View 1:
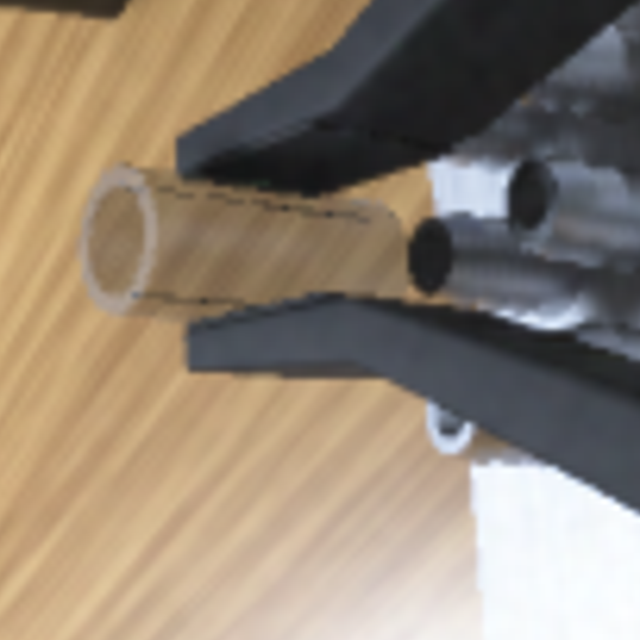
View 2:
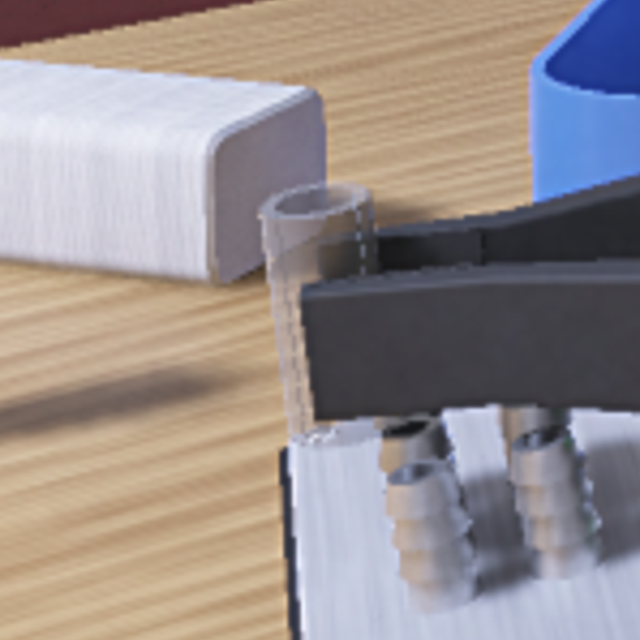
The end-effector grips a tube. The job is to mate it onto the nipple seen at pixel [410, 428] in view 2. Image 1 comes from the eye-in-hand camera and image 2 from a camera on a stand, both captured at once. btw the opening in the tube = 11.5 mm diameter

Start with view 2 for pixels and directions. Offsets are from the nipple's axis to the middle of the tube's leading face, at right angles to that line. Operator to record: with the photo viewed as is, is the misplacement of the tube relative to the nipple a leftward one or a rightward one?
Leftward

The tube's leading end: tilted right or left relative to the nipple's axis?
left

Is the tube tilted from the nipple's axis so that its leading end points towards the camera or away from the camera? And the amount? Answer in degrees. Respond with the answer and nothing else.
away, 1°
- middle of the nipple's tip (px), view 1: (429, 256)
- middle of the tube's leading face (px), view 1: (367, 268)
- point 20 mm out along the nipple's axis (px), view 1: (278, 238)
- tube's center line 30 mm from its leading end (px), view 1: (148, 243)
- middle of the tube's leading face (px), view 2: (344, 427)
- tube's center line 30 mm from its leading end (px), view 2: (318, 226)
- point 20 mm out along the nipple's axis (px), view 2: (380, 296)
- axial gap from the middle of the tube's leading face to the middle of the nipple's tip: 2.1 mm
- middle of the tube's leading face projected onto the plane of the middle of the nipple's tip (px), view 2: (347, 441)
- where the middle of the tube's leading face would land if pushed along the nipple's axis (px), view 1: (382, 270)
